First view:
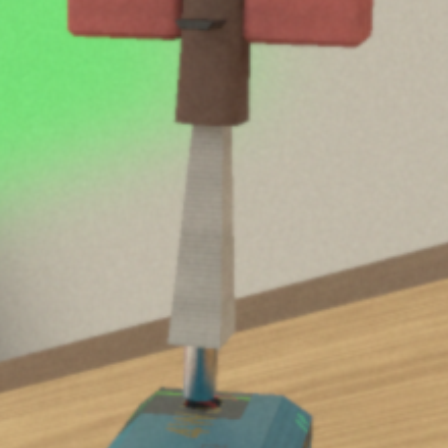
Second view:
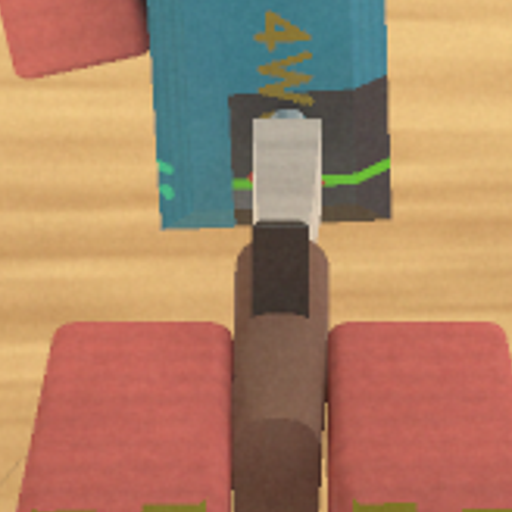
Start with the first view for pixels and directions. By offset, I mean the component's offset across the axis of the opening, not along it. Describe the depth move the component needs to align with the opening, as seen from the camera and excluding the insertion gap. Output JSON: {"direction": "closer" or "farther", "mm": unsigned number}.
{"direction": "farther", "mm": 1.7}

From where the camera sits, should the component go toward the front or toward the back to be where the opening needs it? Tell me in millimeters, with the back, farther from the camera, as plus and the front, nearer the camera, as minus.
+1.7 mm

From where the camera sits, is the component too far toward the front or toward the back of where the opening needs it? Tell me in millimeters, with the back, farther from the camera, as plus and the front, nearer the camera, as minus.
-1.7 mm
